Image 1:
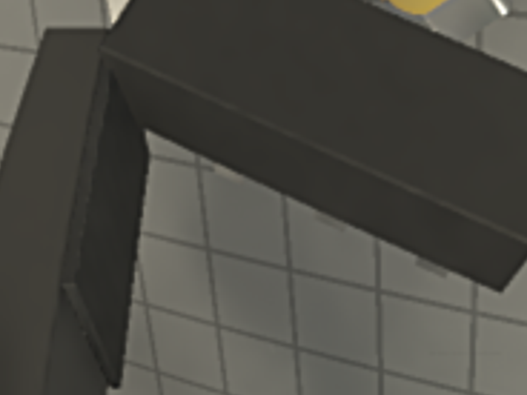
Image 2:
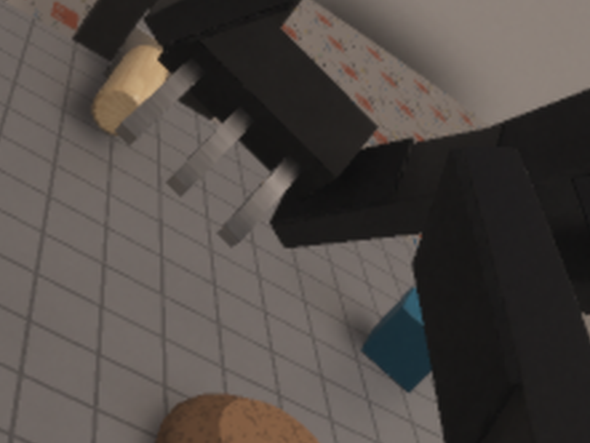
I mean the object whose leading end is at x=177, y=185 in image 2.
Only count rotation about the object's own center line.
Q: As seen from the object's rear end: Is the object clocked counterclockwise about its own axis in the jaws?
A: No
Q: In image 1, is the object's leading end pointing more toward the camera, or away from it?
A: Away
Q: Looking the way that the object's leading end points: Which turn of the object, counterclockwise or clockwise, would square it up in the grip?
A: Counterclockwise
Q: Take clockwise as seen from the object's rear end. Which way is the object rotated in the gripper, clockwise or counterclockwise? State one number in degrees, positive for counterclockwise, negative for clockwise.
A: -25.3
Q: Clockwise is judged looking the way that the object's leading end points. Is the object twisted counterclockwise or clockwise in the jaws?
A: Clockwise
